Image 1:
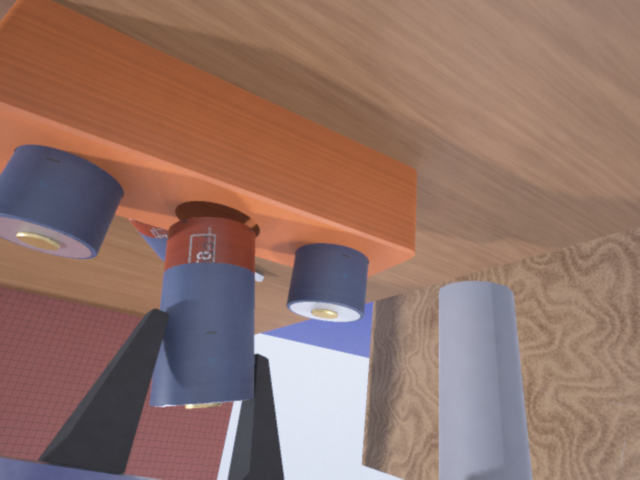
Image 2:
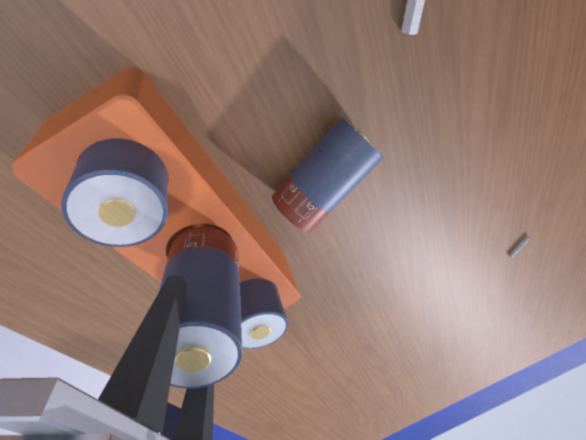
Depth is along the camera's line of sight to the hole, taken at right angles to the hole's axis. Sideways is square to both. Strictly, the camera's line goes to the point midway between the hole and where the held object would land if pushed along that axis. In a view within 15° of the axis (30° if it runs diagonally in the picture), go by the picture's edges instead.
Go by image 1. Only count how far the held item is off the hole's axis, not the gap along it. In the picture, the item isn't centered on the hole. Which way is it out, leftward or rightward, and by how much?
Leftward, 0.7 mm
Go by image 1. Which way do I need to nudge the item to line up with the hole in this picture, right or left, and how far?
Right, 0.7 mm
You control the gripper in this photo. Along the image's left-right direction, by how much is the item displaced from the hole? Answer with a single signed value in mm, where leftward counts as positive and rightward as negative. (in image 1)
+0.7 mm
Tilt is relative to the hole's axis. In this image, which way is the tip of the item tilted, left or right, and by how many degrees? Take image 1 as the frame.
Left, 11 degrees
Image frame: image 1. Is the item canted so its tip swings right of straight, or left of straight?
Left
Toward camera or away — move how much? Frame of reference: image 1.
1.4 mm toward the camera.
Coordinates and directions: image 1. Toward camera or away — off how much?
1.4 mm away from the camera.
